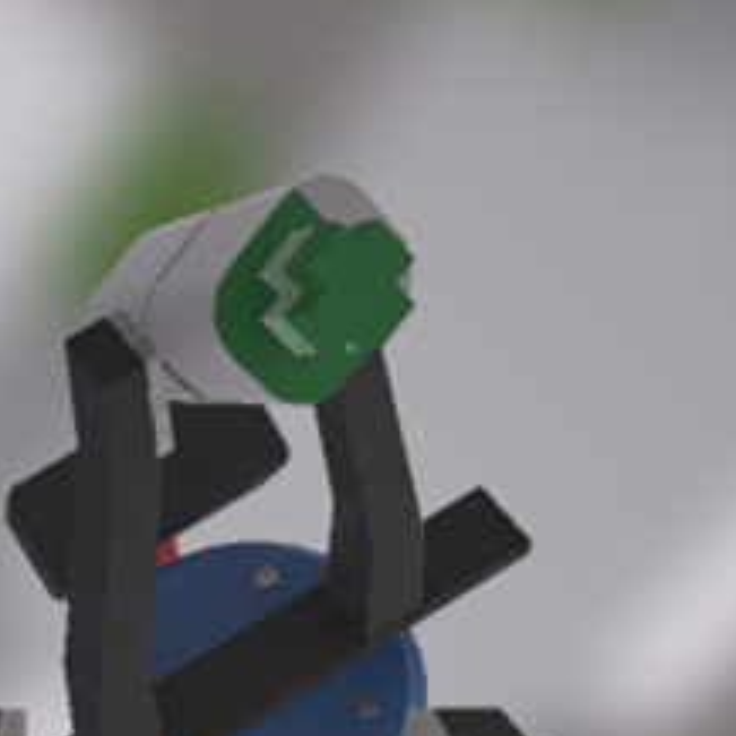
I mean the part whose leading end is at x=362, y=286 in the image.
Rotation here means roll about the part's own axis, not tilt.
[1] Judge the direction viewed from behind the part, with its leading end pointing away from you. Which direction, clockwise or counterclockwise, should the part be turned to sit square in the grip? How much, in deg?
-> 22° counterclockwise

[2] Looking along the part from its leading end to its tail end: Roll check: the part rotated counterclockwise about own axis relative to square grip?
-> Yes
